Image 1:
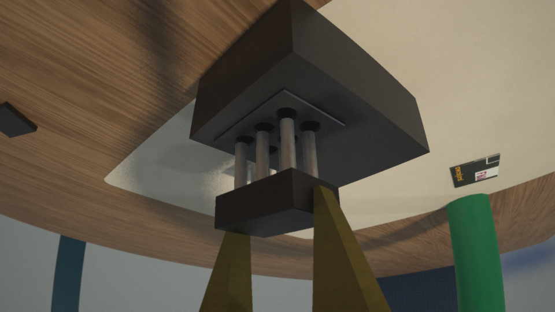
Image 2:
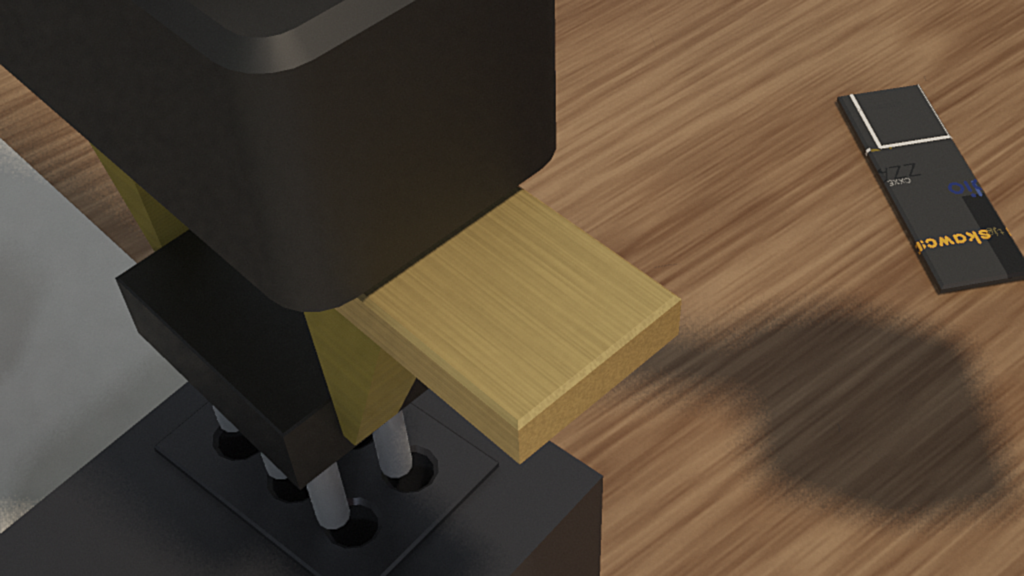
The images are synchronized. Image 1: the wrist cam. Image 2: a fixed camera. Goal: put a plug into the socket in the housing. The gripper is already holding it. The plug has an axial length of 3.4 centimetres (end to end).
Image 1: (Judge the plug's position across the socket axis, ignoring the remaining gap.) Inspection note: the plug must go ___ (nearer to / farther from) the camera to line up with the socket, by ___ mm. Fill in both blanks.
Nearer to, 1 mm
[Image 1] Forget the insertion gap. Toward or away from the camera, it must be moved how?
Toward the camera
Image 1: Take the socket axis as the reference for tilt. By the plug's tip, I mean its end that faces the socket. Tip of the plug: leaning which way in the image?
Left
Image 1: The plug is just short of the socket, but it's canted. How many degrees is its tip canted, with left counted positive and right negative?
+1.7°
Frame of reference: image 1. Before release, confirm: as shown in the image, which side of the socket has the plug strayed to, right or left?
Left
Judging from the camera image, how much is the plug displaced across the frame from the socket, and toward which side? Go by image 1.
1 mm toward the left
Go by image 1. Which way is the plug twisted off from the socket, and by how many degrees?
Clockwise, 6.1°
